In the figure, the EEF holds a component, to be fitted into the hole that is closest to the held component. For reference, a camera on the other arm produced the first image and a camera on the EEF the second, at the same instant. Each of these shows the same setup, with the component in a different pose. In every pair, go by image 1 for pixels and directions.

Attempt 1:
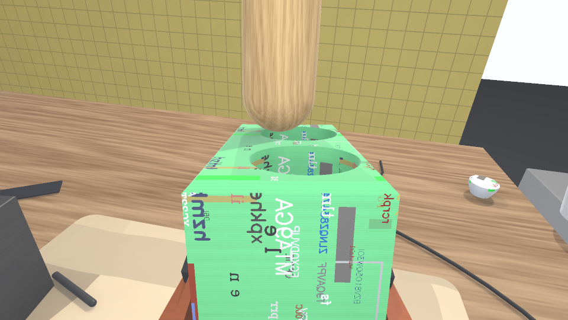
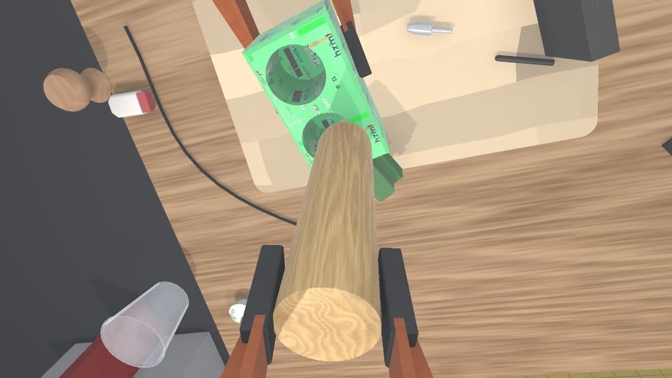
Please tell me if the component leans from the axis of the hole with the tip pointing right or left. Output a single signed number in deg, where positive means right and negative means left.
-2
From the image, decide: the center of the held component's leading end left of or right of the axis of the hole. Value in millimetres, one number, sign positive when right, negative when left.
-9.1
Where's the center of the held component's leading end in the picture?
[277, 130]
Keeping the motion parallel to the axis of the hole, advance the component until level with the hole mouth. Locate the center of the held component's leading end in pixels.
[277, 131]
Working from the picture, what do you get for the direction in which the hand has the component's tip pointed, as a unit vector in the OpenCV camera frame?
[-0.04, 0.94, 0.33]

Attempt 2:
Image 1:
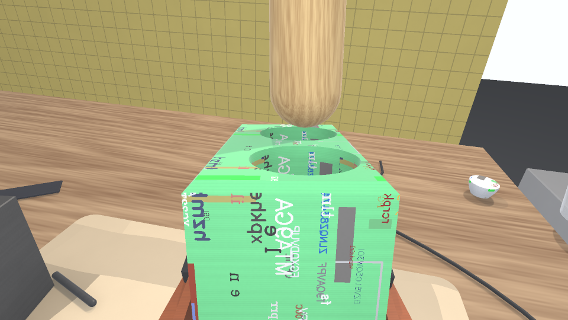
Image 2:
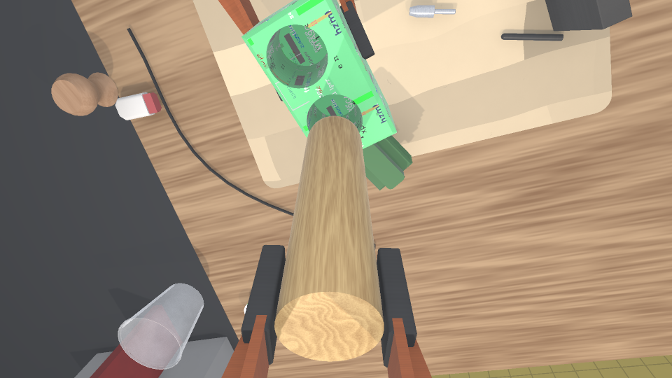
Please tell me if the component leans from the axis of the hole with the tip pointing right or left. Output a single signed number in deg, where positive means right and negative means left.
0
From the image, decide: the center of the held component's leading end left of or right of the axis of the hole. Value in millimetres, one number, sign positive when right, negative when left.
2.8
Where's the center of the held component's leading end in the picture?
[304, 126]
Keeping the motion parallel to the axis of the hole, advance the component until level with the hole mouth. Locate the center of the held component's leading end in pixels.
[304, 130]
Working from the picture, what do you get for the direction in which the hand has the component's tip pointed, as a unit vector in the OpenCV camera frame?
[-0.01, 0.96, 0.27]

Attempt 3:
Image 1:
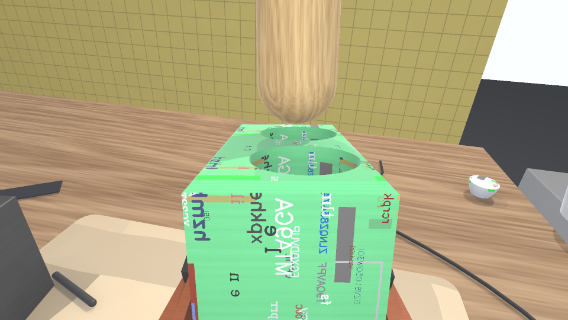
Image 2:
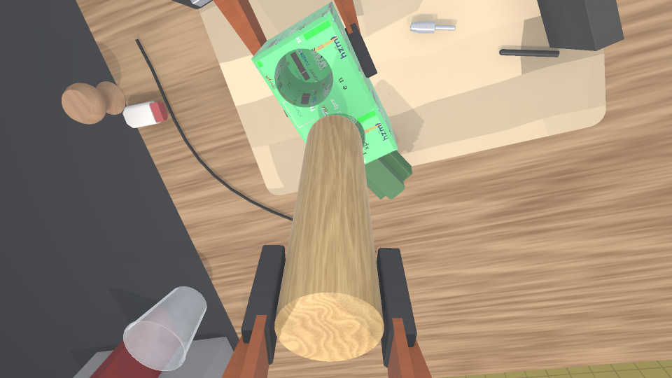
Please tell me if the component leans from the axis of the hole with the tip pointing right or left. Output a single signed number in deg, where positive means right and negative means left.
0
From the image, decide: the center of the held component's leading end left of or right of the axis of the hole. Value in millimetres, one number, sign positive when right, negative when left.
-0.9
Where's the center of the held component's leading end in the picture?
[296, 122]
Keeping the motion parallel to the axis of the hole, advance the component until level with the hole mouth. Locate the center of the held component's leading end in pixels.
[295, 136]
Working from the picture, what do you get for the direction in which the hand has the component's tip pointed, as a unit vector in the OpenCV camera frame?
[-0.01, 0.97, 0.26]

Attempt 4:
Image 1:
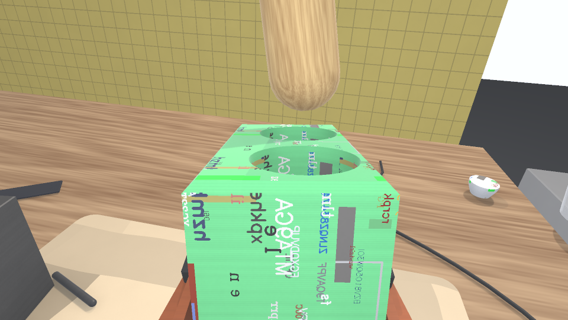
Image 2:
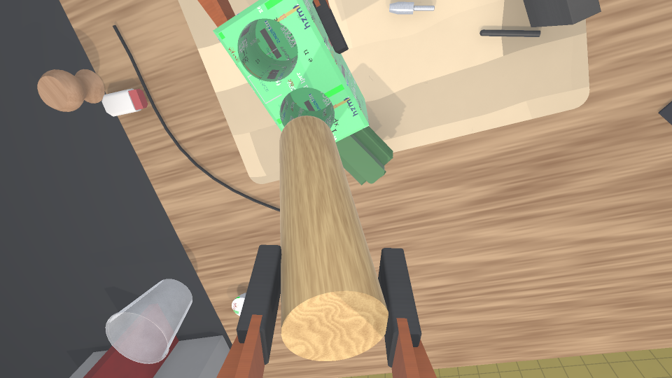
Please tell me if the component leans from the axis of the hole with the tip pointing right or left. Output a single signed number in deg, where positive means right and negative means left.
7
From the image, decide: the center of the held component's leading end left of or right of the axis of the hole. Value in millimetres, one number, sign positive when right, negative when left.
4.0
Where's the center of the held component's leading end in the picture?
[307, 110]
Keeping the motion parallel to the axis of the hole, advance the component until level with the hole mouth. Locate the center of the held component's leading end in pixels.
[307, 130]
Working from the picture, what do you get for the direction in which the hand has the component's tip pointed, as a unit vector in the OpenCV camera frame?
[0.12, 0.97, 0.19]

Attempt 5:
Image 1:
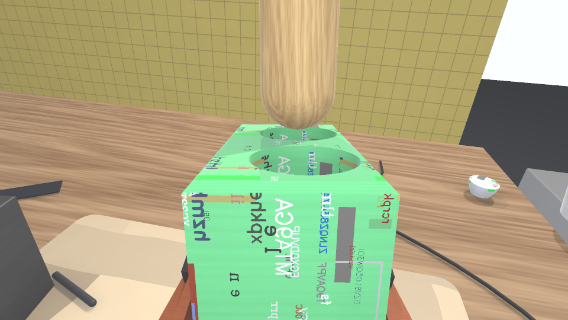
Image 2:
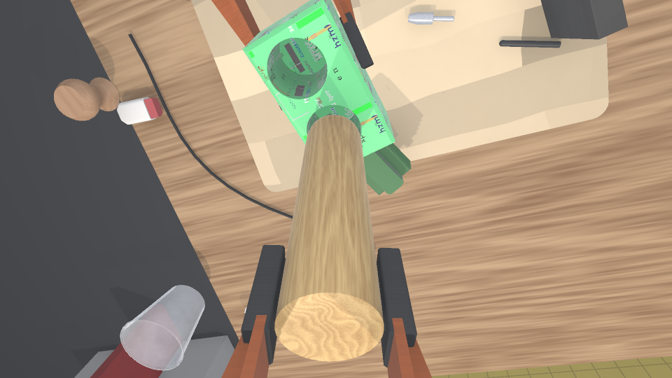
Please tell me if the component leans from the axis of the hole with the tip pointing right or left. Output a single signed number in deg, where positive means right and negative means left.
0
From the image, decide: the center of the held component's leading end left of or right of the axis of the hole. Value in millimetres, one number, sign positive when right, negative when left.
-0.4
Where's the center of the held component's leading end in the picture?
[297, 128]
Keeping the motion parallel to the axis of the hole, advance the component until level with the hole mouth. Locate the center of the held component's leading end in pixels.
[297, 133]
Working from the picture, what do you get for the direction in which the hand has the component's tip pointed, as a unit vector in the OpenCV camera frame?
[0.00, 0.96, 0.27]

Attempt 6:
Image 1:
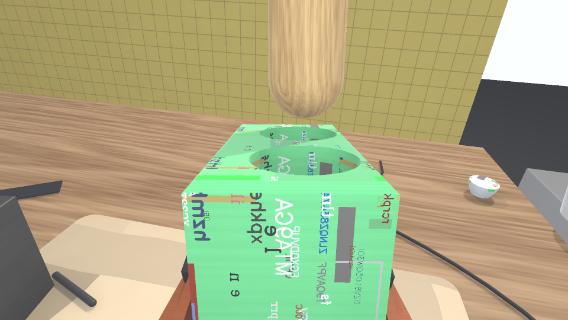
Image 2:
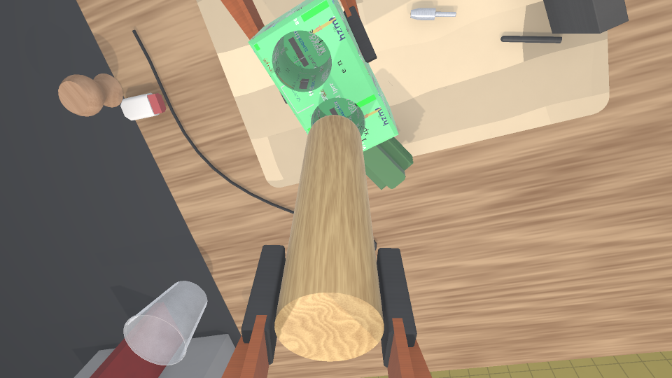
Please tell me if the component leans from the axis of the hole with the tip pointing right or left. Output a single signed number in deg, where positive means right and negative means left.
0
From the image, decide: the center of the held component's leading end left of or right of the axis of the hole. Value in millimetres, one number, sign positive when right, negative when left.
2.8
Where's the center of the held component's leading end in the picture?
[304, 116]
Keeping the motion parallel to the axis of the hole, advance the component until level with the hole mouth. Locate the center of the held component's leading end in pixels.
[304, 132]
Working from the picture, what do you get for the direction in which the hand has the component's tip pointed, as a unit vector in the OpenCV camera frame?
[-0.01, 0.96, 0.27]
